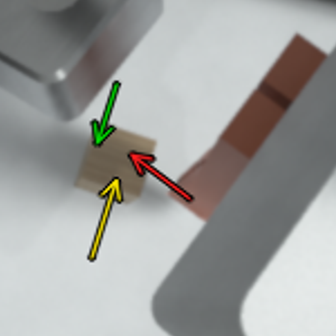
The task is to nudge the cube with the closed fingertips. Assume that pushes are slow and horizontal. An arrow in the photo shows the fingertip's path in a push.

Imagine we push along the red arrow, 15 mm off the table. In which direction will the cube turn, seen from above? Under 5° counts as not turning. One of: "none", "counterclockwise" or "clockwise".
counterclockwise
